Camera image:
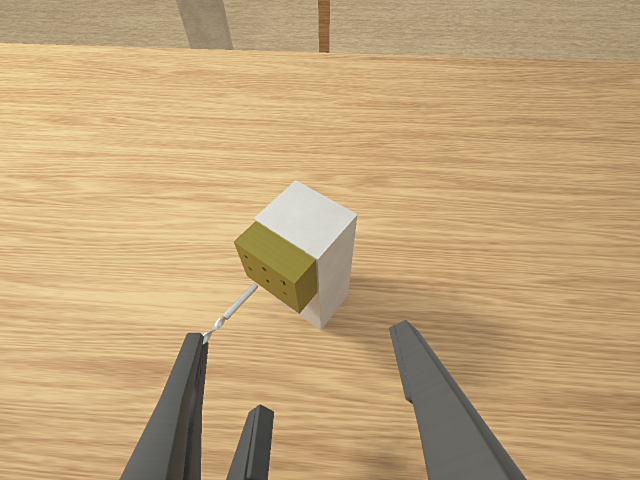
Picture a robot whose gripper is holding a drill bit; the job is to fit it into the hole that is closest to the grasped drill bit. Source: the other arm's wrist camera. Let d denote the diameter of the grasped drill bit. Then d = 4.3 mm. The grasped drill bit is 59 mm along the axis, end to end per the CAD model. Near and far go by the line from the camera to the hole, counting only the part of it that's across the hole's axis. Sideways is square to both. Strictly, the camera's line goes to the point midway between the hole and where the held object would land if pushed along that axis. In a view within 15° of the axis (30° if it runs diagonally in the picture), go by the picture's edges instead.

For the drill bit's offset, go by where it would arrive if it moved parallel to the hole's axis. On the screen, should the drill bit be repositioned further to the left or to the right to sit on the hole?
It should be repositioned further to the left.
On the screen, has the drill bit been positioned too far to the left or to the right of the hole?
It has been positioned too far to the right.
